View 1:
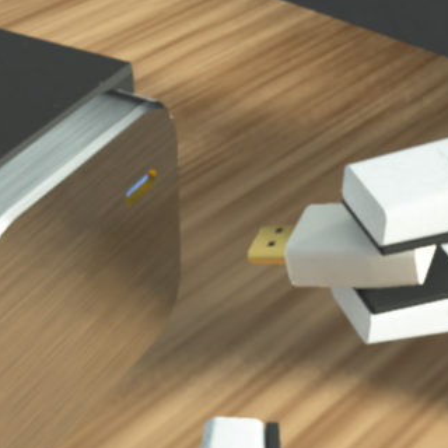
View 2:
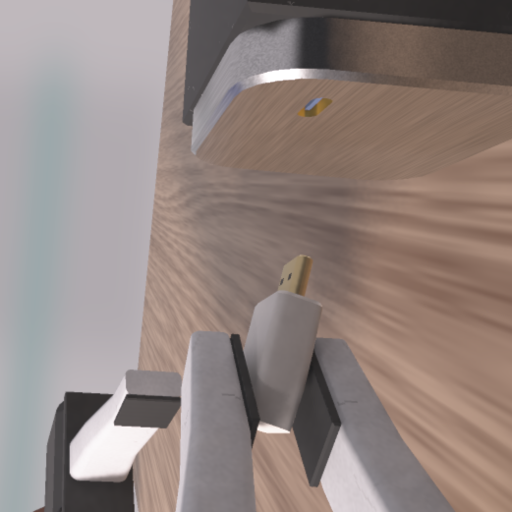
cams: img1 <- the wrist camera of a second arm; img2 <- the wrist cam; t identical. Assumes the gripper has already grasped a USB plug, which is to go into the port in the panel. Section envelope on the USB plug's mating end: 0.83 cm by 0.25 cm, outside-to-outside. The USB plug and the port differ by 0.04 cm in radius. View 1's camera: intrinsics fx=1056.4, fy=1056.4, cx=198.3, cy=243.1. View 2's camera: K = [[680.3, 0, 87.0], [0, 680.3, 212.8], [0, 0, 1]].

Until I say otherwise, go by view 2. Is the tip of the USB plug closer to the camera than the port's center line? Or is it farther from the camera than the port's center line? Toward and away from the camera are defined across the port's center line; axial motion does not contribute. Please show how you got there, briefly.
View 2: tip at [298, 262], port at [314, 107]
View 1: tip at [256, 244], port at [141, 187]
Let g be the gap along the axis, d the offset away from view 2's camera, and s the offset to the right in view 2
s ≈ -1.6 mm
In view 2 it looks 23.8 mm out along the axis: 0.94 g + 0.33 d = 23.8
In view 1 it looks 3.0 mm across the axis (down is positive): 0.84 d + 0.55 s = 3.0
Solving: g = 23.7 mm, d = 4.6 mm
=> farther
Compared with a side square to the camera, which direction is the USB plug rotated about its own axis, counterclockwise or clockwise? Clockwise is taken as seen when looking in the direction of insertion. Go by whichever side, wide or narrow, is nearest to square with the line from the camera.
clockwise
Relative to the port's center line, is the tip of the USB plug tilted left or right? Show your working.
Tip at [298, 262]
20 mm back along its center line: [267, 386]
If it were straight, that would be at [293, 393]
The difference has a component of 25.9 px left
At about 6.99 px/mm, that's 25.9 / 6.99 = 3.7 mm
Its tail end leans asin(3.7 / 20) = 11° that way, so its tip points right
=> right
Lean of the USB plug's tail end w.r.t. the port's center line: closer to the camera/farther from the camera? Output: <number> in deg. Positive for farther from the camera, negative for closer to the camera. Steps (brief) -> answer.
If it were straight, the USB plug would be seen about 83° from end-on
It's seen about 71° from end-on
Its tail end leans 83 - 71 = 12° closer to the camera, so its tip points farther from the camera
=> -12
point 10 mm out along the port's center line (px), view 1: [194, 203]
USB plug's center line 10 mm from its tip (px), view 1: [319, 244]
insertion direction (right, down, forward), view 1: [-0.87, -0.29, 0.41]
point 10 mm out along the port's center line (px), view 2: [312, 170]
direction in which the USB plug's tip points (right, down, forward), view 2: [0.32, -0.89, 0.31]
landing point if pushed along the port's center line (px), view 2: [303, 117]
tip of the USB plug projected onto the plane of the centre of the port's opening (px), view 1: [124, 201]
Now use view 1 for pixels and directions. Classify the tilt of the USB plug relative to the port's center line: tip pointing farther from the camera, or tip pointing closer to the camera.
farther
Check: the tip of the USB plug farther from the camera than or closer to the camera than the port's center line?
closer
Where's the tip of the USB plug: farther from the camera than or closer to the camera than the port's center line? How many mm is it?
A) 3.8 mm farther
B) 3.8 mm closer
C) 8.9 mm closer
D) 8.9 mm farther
B
